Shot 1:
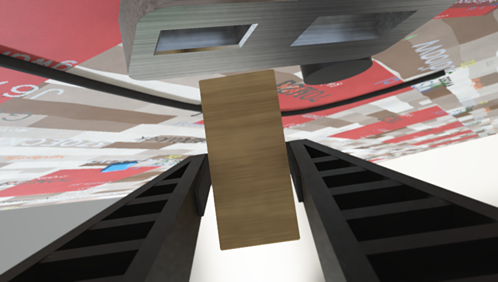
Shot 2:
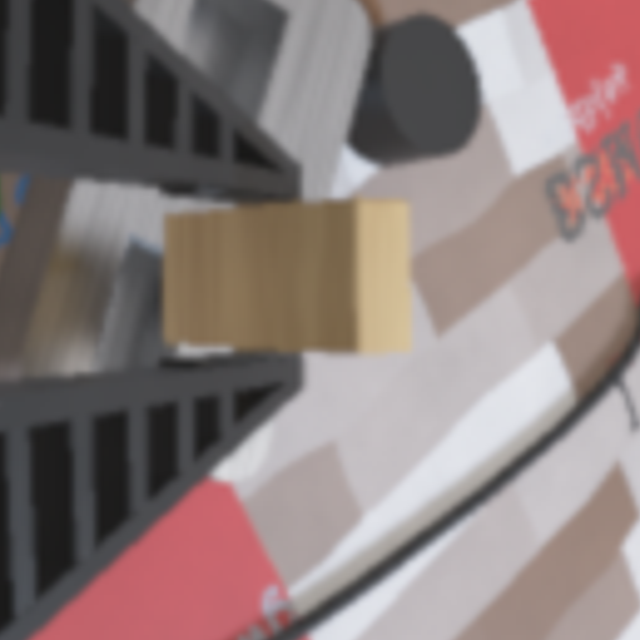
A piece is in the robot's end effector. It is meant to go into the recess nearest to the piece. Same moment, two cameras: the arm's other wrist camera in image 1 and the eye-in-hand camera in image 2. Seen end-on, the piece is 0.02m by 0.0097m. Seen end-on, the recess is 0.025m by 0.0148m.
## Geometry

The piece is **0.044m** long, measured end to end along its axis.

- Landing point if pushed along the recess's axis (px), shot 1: (227, 33)
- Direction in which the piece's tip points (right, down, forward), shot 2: [-0.72, 0.00, 0.70]
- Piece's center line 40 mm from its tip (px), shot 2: (363, 276)
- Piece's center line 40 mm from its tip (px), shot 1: (258, 228)
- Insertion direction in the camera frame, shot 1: [-0.21, -0.97, 0.15]
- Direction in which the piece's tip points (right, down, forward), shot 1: [-0.14, -0.98, 0.16]
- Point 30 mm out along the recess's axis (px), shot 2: (262, 315)
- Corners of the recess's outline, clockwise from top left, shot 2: (132, 238), (201, 272), (163, 413), (91, 384)

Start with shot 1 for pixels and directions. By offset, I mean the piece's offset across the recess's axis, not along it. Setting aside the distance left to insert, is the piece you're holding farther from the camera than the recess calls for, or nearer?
Nearer

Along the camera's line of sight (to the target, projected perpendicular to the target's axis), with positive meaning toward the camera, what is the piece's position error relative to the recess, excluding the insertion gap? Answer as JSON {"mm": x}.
{"mm": 1.3}
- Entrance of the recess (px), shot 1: (204, 40)
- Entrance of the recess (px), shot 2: (147, 326)
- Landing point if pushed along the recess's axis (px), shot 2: (141, 285)

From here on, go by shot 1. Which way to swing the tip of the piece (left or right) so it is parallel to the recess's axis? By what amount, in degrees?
Left, 4.2°

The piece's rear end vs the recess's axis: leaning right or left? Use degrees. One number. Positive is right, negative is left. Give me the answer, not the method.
-4.2
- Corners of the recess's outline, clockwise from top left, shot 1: (163, 31), (254, 25), (238, 47), (156, 54)

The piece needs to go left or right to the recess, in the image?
Left

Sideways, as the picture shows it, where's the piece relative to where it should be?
Too far right

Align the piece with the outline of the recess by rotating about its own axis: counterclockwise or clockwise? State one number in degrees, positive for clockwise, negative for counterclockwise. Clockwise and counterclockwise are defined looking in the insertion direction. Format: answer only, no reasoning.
21.9
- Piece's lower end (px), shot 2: (189, 279)
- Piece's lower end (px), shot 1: (237, 79)
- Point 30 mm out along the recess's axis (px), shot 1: (226, 144)
